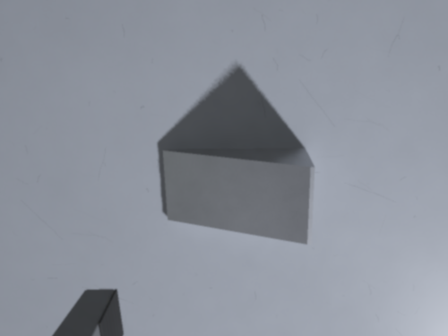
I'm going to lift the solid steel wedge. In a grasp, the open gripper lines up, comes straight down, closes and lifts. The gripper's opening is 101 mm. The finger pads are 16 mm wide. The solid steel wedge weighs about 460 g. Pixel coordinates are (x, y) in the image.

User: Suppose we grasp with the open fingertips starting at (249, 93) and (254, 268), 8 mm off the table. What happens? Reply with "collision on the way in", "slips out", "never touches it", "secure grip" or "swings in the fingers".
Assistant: secure grip
